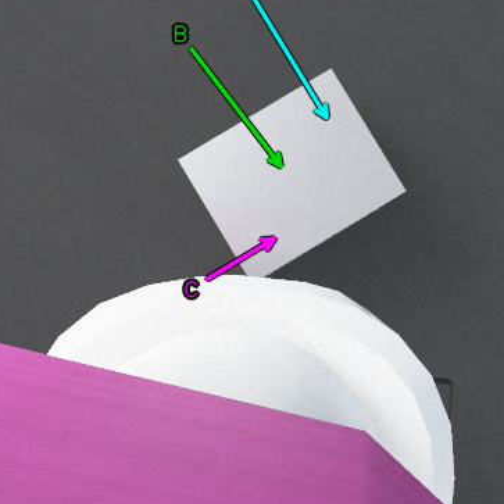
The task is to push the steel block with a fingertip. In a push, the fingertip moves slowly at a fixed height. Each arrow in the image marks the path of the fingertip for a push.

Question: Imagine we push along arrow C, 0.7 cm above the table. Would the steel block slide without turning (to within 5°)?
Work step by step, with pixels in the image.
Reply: The push goes from [207, 278] to [273, 238].
In the image, it goes mostly right.
The center of mass is at [292, 182]. Projected to the push's height, it's at [293, 186].
The push's line passes below the center of mass.
Pushing right, below the center of mass, turns it counterclockwise.
Answer: No.
